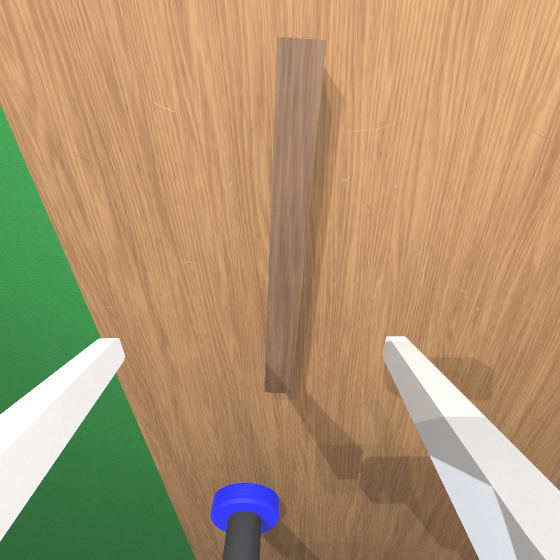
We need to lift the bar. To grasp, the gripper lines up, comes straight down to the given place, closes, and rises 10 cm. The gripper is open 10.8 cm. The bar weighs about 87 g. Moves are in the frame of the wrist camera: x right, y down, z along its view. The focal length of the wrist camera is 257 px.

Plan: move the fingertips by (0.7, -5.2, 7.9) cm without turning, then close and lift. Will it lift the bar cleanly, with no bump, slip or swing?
Yes.

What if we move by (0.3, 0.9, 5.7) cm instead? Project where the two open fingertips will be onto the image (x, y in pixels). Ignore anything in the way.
(182, 338) and (352, 337)

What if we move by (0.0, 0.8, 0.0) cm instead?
(122, 366) and (384, 365)

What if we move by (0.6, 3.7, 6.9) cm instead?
(193, 374) and (351, 373)

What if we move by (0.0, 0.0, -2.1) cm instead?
(82, 364) and (410, 361)

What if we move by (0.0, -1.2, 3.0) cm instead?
(157, 309) and (361, 308)

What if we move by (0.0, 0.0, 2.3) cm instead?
(150, 335) and (365, 333)
